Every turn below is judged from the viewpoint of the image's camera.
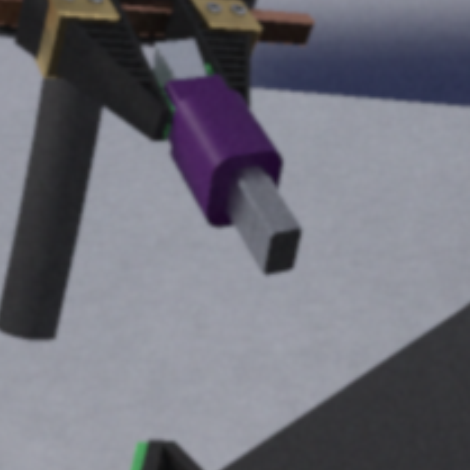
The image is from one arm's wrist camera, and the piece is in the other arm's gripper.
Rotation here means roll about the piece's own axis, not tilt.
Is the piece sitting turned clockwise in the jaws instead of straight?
No
